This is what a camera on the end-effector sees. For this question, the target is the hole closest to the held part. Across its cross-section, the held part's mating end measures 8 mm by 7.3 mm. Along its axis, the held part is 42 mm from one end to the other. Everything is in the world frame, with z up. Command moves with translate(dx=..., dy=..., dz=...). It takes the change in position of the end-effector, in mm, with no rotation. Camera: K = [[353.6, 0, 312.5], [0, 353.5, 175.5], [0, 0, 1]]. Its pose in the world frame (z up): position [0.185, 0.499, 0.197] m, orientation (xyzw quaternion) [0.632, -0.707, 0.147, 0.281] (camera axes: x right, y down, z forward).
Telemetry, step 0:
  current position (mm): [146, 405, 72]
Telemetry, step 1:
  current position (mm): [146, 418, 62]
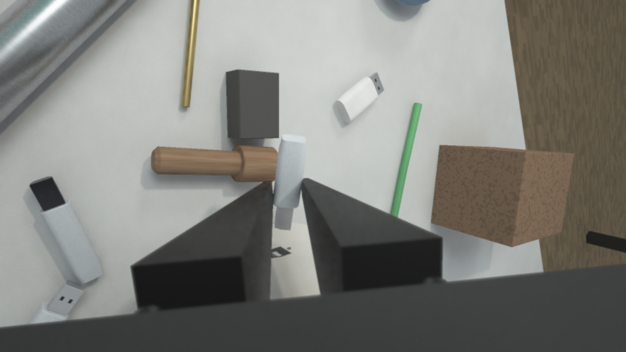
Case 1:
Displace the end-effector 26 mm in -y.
translate(dx=0, dy=-26, dz=0)

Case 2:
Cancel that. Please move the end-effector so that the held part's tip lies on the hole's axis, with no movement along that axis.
translate(dx=0, dy=3, dz=-2)
